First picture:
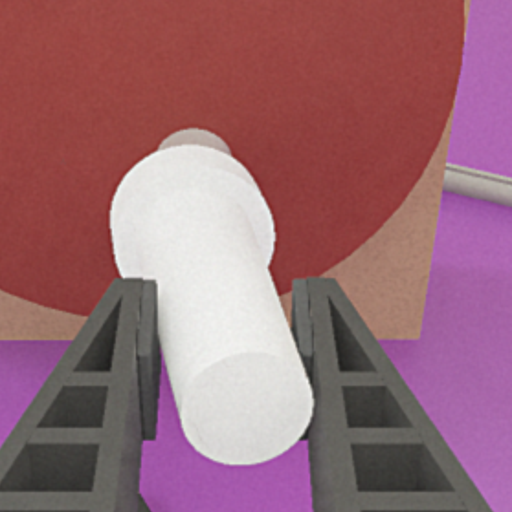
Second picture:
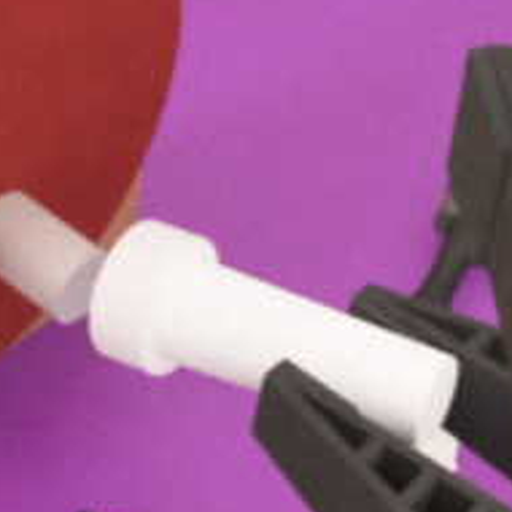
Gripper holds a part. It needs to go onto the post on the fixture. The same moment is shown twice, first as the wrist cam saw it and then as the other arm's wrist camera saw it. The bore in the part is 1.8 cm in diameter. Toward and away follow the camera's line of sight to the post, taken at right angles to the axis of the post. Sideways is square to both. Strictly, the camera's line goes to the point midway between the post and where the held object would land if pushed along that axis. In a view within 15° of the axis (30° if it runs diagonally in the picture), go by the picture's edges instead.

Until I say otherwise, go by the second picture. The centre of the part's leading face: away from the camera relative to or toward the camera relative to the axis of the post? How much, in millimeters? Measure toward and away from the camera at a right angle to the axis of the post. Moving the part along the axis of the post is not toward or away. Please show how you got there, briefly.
The second picture: leading end at (130, 288), post at (84, 288)
The first picture: leading end at (187, 218), post at (190, 226)
Let g be the gap along the axis, d the offset away from the second picture's camera, and s the offset downward in the second picture
s ≈ -5.5 mm
In the second picture it looks 7.0 mm out along the axis: 0.9 g + 0.44 d = 7.0
In the first picture it looks -0.7 mm across the axis (right is positive): 0.64 d - 0.77 s = -0.7
Solving: g = 11.5 mm, d = -7.7 mm
Final answer: Toward, 7.7 mm
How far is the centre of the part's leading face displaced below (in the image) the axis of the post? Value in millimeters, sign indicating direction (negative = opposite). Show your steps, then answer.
Leading end at (130, 288), post at (84, 288)
Gap along the axis ≈ 11.8 mm
Pushed straight on, it lands at (86, 256)
Its miss has a component of 27.6 px up in the image
Scale that way ≈ 5.01 px/mm
Offset = 27.6 / 5.01 = 5.5 mm
Final answer: -5.5
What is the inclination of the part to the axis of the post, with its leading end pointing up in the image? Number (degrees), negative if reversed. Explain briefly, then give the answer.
Leading end at (130, 288)
50 mm back along its center line: (362, 375)
If it were straight, that would be at (334, 434)
The difference has a component of 64.2 px up in the image
At about 5.58 px/mm, that's 64.2 / 5.58 = 11.5 mm
Its rear end leans asin(11.5 / 50) = 13° that way, so its leading end points down in the image
Final answer: -13
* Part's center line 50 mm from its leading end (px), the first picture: (229, 352)
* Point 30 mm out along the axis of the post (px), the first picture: (186, 322)
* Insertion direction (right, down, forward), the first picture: [0.00, -0.63, 0.78]
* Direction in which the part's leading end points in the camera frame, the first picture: [-0.15, -0.46, 0.87]
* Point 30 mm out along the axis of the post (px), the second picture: (196, 371)
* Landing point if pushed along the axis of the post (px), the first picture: (189, 184)
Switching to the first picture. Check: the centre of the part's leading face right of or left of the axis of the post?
Left
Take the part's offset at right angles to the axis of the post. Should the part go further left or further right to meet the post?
right
